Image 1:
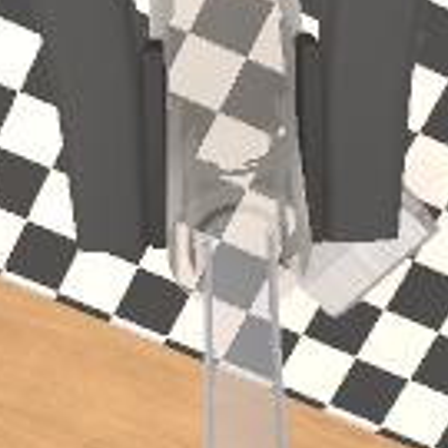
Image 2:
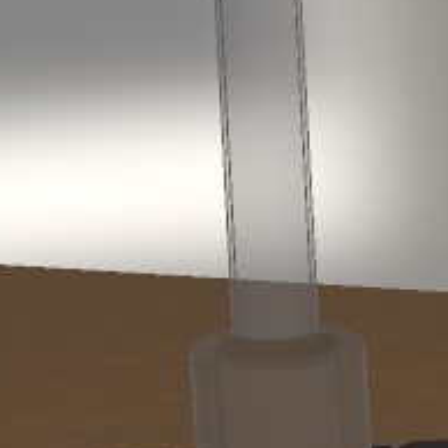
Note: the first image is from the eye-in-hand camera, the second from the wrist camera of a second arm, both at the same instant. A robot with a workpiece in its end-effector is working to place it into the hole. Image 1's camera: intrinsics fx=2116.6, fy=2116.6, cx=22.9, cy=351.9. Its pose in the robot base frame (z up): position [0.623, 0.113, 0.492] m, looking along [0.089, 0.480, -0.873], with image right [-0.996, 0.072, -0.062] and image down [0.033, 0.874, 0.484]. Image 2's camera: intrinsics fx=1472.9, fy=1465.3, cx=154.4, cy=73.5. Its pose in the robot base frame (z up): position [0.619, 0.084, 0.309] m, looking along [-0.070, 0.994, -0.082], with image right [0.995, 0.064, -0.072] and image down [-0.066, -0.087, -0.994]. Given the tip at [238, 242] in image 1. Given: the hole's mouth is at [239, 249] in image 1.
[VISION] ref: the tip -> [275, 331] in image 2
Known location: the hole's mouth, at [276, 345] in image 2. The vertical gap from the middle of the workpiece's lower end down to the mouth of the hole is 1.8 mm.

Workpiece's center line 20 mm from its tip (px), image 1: [242, 338]
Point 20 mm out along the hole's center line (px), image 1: [244, 332]
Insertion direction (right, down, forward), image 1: [0.06, -0.48, 0.87]
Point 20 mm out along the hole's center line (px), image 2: [262, 138]
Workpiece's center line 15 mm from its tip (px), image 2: [267, 172]
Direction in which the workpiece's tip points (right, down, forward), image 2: [0.05, 1.00, 0.00]
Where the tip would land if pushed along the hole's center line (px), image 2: [277, 350]
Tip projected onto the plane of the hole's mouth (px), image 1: [238, 235]

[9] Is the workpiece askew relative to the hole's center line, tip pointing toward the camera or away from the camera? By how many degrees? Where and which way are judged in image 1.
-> Toward, 5°

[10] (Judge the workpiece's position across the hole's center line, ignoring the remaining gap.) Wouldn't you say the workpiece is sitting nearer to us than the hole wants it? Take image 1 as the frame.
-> Yes

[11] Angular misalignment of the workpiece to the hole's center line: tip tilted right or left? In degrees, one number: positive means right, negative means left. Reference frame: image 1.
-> 1

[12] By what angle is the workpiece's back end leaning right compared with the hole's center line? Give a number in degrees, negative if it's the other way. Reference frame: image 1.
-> -1

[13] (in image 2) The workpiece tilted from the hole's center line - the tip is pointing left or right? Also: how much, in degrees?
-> Left, 1°
